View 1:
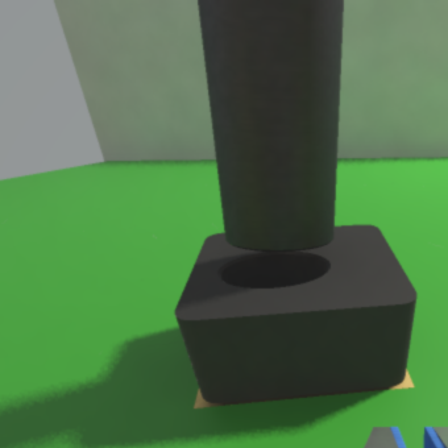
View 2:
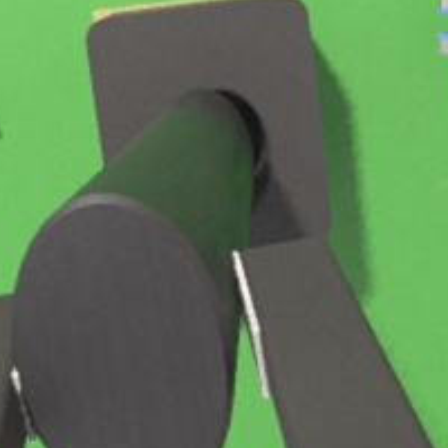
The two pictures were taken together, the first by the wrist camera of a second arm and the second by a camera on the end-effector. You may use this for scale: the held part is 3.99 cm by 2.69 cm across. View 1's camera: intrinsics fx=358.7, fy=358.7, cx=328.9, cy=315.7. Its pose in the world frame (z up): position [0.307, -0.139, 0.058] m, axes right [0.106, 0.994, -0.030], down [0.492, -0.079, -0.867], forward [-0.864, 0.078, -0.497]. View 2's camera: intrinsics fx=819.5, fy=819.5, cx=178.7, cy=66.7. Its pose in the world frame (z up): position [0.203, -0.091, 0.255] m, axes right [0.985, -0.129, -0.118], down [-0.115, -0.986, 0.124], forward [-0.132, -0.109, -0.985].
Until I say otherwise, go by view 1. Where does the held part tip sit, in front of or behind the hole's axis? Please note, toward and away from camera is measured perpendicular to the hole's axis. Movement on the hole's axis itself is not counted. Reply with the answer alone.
Behind

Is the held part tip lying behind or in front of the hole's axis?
Behind

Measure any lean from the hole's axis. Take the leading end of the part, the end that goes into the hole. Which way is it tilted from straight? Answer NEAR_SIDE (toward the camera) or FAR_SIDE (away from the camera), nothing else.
NEAR_SIDE

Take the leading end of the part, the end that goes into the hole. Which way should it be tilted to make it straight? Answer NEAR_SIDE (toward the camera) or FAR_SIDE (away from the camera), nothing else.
FAR_SIDE

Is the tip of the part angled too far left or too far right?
Too far left

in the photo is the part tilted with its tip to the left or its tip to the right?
left

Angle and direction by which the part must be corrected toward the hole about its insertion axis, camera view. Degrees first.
3° clockwise

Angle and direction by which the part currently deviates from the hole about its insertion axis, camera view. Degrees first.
3° counterclockwise
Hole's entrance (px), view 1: (274, 268)
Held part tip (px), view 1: (280, 239)
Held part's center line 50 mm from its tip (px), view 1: (275, 78)
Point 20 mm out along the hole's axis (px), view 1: (268, 215)
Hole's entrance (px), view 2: (226, 156)
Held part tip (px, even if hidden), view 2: (207, 154)
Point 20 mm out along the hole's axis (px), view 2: (228, 171)
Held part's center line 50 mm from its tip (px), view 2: (192, 189)
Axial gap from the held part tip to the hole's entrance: 9 mm
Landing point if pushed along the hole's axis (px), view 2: (207, 148)
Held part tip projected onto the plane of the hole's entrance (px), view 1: (283, 261)
